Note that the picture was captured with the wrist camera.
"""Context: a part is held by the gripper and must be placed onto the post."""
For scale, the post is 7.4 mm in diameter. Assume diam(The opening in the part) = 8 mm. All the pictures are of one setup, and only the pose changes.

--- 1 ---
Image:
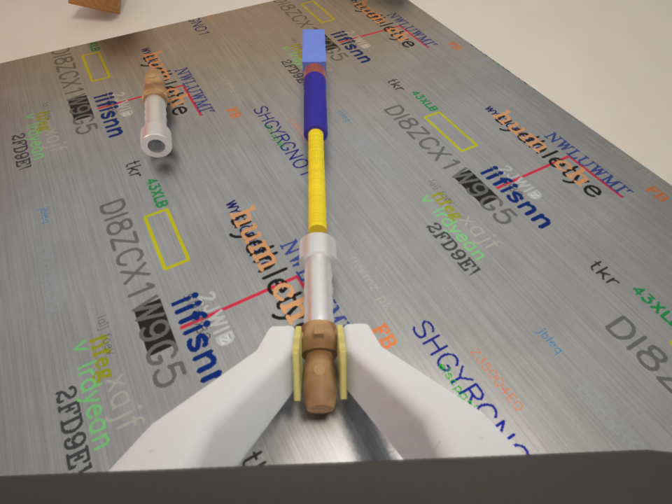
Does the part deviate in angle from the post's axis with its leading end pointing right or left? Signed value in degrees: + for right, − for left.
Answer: 0
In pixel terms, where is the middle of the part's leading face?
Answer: [317, 243]
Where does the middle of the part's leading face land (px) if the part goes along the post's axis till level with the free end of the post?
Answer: [317, 228]

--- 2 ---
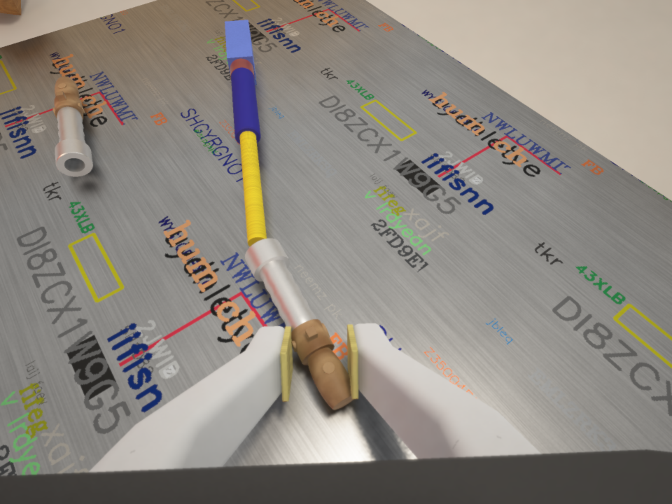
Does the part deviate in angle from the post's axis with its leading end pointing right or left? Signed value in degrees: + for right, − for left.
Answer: -19
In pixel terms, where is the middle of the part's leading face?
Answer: [262, 250]
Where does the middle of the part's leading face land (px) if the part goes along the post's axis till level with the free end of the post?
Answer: [261, 242]

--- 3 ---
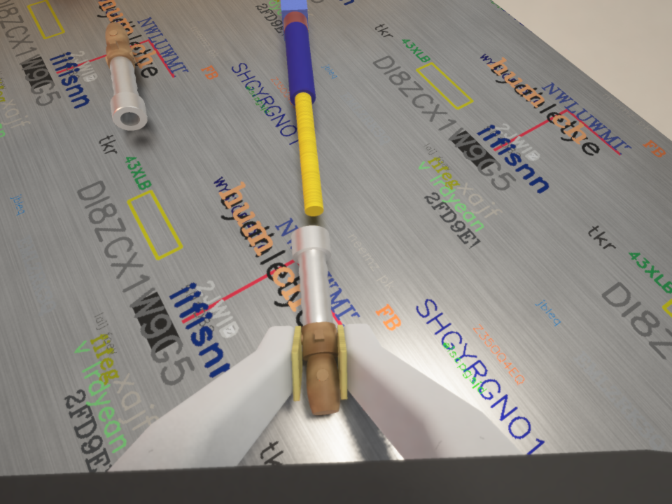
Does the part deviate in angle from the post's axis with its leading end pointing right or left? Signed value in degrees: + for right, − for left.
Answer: 0
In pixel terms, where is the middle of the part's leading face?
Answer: [310, 235]
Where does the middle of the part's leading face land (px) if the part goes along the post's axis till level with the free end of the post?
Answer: [308, 212]

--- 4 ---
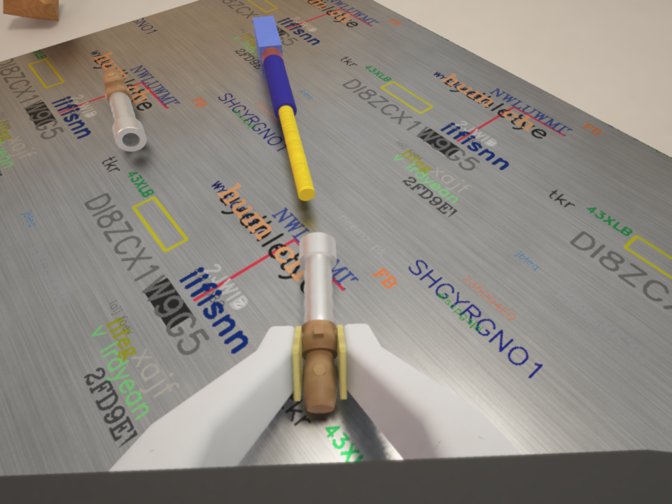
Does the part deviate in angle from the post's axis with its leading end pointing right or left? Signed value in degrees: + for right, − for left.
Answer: 10
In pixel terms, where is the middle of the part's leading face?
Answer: [317, 243]
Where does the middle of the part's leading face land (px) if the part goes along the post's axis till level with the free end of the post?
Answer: [304, 192]

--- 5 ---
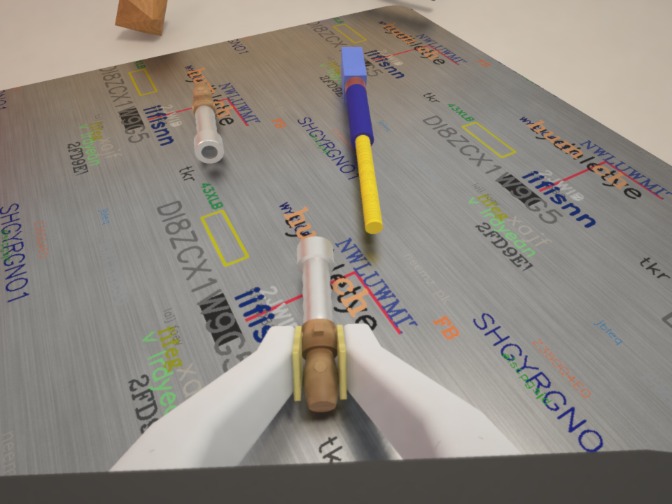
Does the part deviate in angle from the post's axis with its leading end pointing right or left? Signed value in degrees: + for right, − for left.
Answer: -2
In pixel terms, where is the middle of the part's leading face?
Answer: [314, 248]
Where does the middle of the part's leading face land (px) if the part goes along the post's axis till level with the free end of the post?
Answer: [314, 228]

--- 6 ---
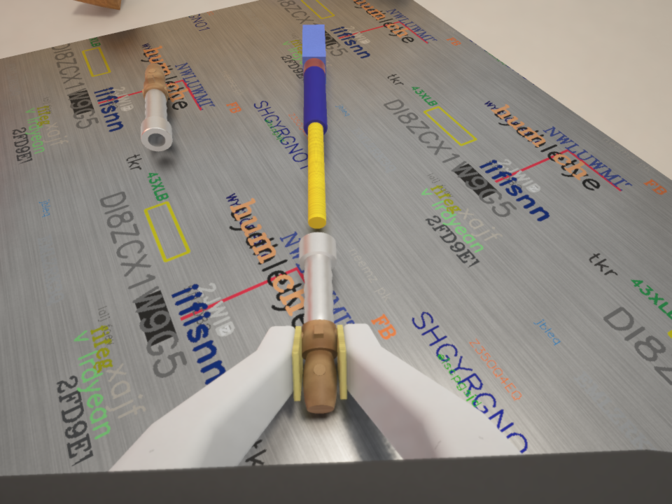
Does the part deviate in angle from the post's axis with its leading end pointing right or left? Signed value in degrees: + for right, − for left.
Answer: 0
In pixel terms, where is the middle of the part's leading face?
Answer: [317, 243]
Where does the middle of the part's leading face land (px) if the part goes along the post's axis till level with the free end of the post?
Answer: [317, 222]

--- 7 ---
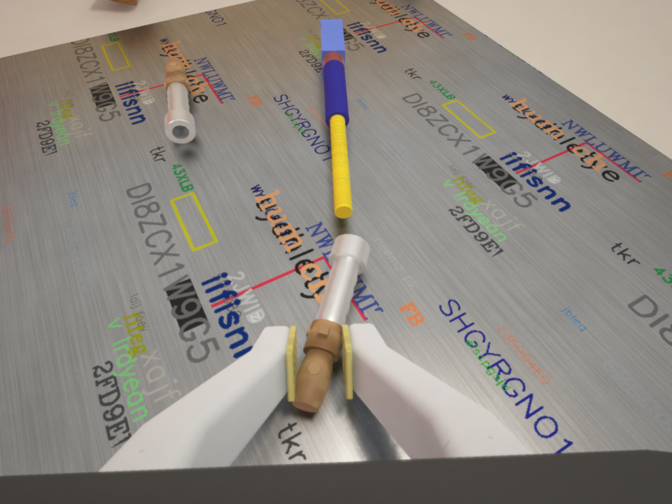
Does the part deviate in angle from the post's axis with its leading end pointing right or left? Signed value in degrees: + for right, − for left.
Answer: 16
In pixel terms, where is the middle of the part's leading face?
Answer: [352, 245]
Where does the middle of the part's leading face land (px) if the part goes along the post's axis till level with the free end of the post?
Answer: [349, 213]

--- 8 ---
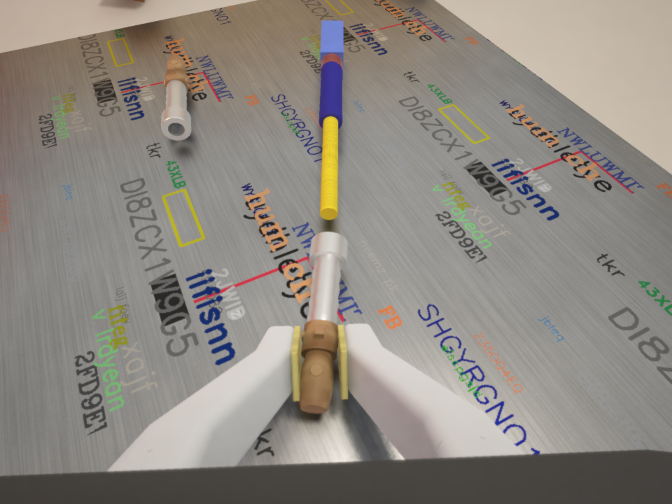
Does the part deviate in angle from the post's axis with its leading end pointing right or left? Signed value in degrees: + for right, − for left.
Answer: 3
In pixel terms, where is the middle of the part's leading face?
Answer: [329, 242]
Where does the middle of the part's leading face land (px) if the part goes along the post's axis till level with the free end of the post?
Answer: [330, 211]
